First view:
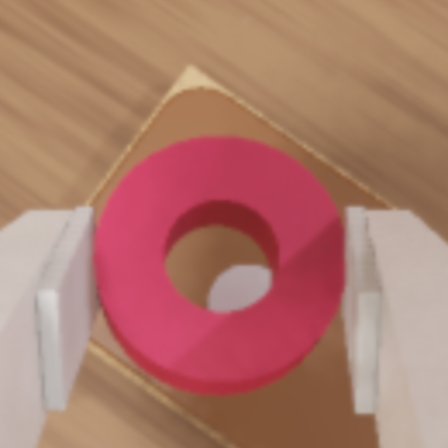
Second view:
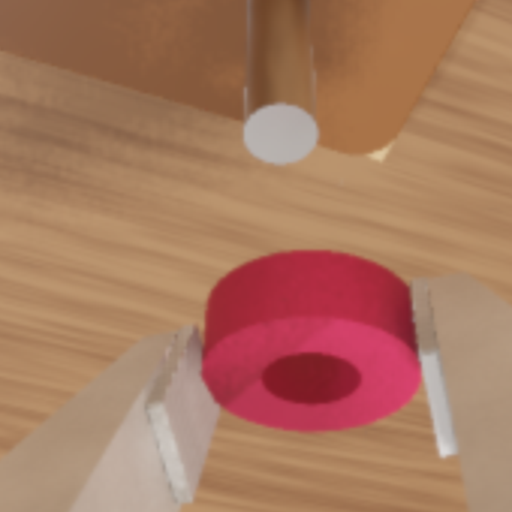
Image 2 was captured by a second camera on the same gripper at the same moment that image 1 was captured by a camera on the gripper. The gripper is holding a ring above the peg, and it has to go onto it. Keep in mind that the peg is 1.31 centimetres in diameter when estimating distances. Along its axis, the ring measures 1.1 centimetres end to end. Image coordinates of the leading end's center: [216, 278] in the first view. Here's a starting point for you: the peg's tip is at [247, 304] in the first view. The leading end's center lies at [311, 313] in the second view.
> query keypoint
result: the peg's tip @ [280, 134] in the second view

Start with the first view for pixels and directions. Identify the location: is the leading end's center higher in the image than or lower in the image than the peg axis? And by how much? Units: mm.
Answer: Lower, 0.6 mm
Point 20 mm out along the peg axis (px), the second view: [282, 208]
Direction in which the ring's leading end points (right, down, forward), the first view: [-0.09, 0.33, 0.94]
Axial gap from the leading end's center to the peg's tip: 45.0 mm
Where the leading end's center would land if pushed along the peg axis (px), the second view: [302, 127]
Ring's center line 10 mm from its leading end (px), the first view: [221, 257]
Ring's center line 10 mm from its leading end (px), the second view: [311, 373]
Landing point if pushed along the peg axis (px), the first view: [222, 307]
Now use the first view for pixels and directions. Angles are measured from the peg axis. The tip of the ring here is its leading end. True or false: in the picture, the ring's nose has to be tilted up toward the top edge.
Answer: True
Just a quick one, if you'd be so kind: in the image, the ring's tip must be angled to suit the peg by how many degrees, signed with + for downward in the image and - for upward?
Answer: -8.1°
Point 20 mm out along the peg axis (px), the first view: [248, 292]
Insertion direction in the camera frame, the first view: [-0.01, 0.19, 0.98]
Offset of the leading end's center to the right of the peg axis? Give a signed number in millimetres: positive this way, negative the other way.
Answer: -4.2
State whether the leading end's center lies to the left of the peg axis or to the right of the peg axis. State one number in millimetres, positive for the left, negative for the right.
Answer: +4.2
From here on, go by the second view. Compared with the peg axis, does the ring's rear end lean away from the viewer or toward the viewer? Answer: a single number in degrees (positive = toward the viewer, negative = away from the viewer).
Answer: -8.9
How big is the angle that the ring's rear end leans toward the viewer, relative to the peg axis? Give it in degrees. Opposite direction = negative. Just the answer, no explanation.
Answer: -8.9
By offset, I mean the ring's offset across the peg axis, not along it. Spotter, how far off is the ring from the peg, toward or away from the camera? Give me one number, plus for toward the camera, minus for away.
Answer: +1.5 mm
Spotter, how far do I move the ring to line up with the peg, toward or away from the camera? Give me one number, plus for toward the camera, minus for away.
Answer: -1.5 mm
